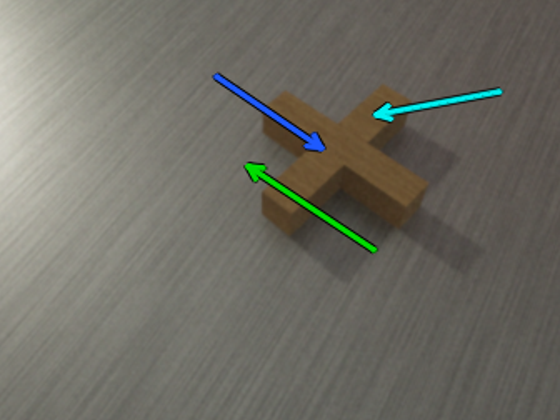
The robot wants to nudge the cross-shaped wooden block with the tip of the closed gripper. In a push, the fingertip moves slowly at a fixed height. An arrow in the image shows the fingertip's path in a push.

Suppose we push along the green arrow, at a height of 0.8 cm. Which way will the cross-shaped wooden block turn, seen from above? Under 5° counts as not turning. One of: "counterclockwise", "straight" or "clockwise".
clockwise
